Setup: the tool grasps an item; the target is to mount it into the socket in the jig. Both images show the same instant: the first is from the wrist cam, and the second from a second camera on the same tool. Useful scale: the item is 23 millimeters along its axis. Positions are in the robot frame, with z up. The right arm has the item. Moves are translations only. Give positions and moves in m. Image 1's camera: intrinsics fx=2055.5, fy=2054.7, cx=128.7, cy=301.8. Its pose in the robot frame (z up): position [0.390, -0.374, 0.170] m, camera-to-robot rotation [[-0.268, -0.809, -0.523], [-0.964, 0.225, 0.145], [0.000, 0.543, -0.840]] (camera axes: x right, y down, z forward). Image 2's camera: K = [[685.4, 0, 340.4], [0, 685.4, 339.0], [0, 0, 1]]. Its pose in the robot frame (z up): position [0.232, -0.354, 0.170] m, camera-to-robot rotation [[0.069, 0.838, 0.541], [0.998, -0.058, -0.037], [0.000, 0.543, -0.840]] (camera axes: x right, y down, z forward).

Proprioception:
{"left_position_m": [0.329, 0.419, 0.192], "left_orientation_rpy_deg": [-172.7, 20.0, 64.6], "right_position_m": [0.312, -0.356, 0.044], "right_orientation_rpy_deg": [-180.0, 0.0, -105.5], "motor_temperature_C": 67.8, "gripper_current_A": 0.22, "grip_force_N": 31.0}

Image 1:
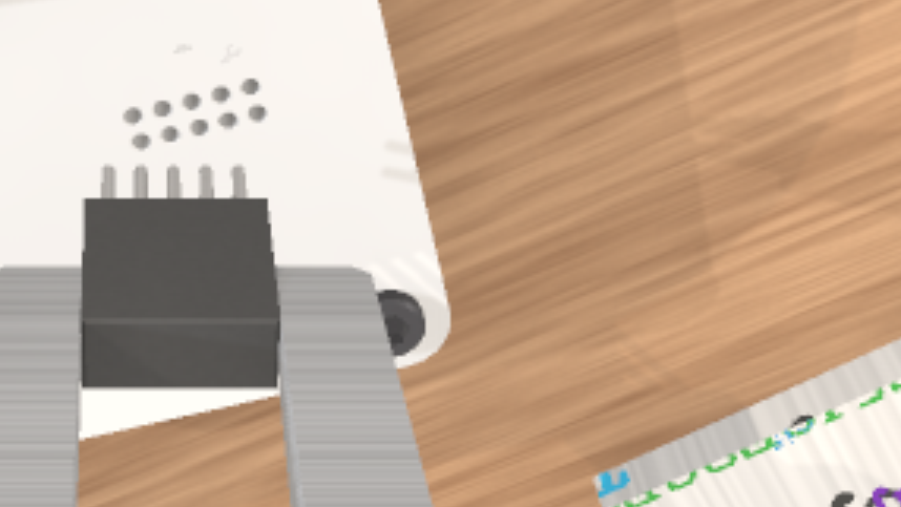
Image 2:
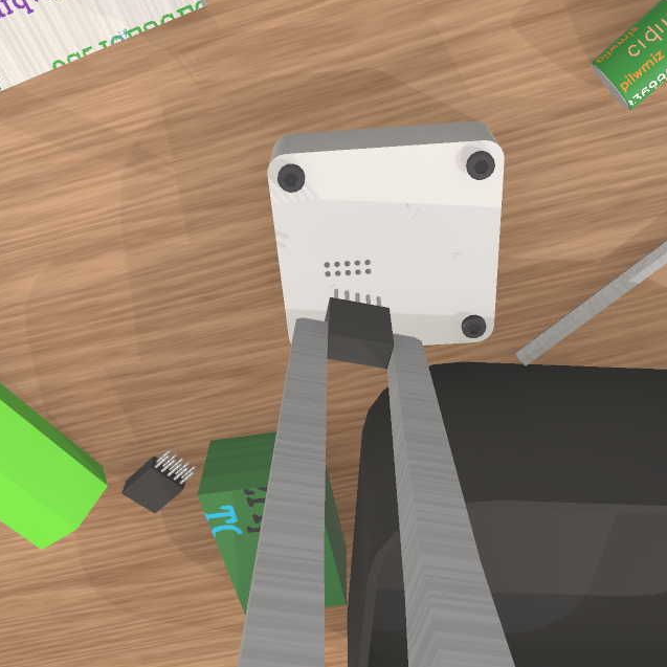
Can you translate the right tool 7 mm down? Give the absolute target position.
[0.312, -0.356, 0.037]
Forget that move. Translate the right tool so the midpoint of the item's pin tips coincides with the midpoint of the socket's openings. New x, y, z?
[0.311, -0.358, 0.031]
